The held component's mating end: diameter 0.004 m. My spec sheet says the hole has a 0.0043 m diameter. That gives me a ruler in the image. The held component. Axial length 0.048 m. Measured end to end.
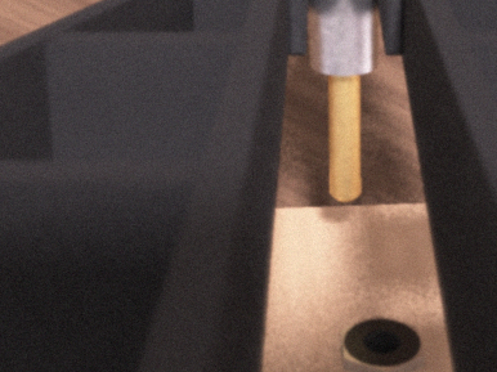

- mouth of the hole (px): x=382, y=342
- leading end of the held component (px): x=345, y=196
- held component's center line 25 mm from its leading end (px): x=343, y=9
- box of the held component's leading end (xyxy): [334, 191, 356, 201]
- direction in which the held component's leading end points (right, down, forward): [0.01, 0.97, 0.25]
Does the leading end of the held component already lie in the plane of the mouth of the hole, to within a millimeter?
no
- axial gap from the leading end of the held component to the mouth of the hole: 0.9 cm
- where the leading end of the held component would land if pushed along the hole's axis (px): x=345, y=258
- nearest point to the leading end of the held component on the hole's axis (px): x=383, y=272
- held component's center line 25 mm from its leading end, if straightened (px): x=346, y=11
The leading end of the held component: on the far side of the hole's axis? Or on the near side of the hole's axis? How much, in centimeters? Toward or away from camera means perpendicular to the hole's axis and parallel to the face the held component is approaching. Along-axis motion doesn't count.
far side, 1.7 cm
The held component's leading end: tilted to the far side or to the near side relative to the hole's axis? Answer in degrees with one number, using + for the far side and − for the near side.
-1
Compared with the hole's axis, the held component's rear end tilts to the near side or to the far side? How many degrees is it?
far side, 1°
